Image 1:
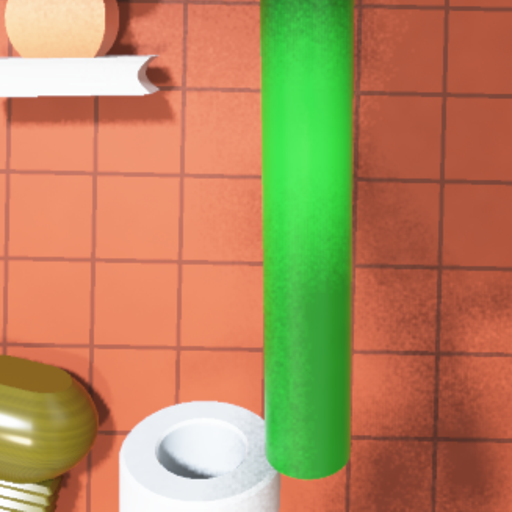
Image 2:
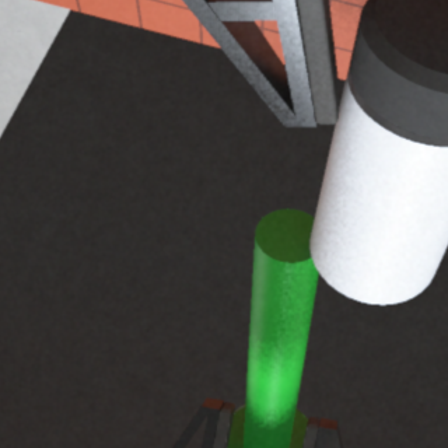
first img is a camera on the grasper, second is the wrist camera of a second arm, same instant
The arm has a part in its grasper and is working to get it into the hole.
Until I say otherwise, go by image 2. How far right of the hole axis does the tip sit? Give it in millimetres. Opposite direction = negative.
-10.4

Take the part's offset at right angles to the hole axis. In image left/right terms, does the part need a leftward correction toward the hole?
No

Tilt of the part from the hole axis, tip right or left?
Left
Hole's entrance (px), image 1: [201, 447]
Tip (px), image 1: [307, 450]
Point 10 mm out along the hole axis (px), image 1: [204, 353]
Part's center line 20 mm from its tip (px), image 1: [307, 258]
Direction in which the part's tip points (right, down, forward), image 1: [0.01, 0.98, 0.18]
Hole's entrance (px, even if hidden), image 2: [374, 251]
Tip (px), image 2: [290, 235]
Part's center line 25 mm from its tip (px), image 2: [278, 340]
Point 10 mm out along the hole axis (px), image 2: [359, 295]
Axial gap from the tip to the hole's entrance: 0.3 mm
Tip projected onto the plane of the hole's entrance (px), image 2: [290, 233]
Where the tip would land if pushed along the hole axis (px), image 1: [307, 453]
